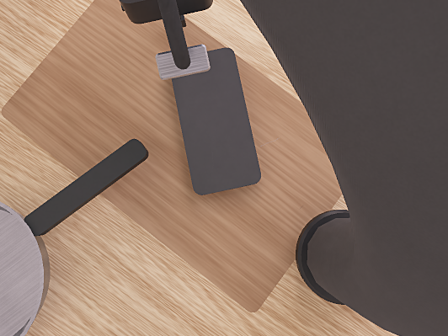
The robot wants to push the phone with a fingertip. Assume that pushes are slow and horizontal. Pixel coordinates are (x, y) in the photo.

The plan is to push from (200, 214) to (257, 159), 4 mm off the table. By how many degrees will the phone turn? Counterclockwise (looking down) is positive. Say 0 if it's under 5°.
22
